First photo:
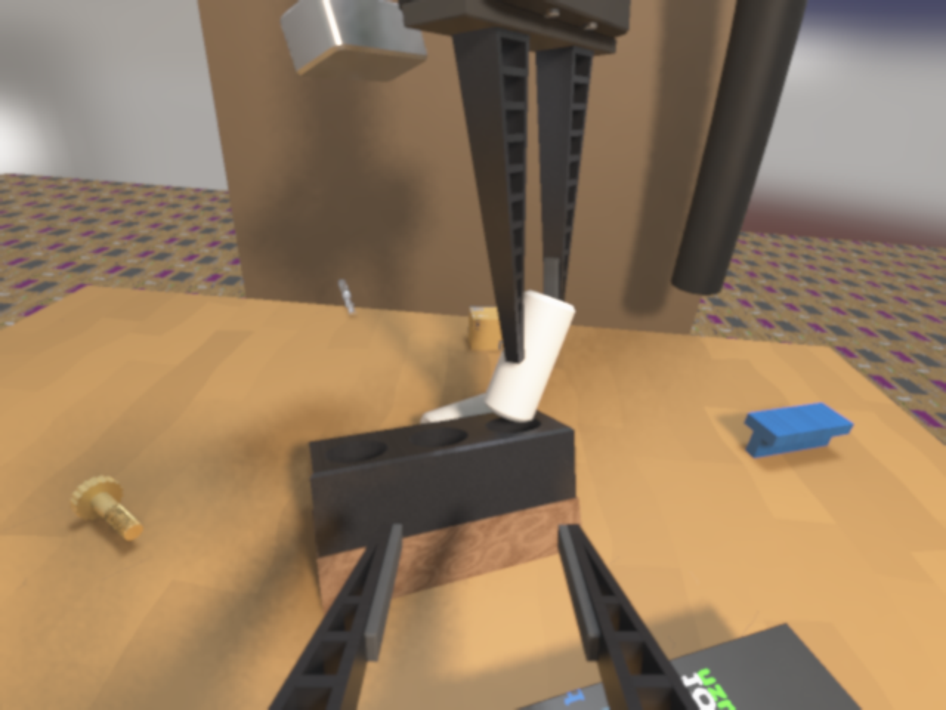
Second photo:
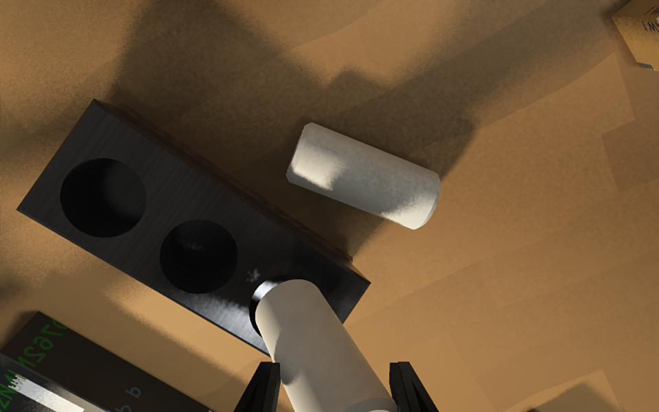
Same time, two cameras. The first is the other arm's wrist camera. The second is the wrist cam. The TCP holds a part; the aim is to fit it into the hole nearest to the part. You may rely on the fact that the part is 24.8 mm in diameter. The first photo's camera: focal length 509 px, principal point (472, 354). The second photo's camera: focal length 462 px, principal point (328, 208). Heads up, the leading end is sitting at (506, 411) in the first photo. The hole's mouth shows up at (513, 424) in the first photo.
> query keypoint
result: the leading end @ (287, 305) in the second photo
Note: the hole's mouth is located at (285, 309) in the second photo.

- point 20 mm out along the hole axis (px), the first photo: (511, 383)
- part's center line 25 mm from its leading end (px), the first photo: (525, 363)
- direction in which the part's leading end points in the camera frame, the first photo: [-0.34, 0.93, 0.16]
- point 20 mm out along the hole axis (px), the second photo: (292, 330)
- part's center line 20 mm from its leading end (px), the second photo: (308, 343)
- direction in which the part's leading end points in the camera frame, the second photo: [-0.40, -0.43, 0.81]
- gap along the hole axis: 5.6 mm
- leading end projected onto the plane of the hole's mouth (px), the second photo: (285, 300)
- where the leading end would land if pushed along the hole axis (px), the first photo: (507, 423)

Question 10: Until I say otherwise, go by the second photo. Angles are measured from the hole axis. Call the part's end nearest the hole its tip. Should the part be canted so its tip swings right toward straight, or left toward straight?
Right

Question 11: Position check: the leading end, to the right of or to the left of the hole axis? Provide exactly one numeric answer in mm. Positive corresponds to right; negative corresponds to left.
1.1

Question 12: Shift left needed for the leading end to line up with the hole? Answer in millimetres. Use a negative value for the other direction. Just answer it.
1.1

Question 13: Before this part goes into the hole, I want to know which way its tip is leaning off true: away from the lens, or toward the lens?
Toward the lens

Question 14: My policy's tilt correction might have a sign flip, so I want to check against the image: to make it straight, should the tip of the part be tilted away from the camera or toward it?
The tip should be tilted away from the camera.

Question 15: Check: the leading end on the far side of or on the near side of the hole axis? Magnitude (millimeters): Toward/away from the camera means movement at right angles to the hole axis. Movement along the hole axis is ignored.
3.3 mm to the near side

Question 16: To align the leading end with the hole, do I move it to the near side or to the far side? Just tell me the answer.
far side

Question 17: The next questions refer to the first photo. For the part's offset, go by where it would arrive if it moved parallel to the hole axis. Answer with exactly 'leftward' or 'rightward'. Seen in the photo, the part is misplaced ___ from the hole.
leftward
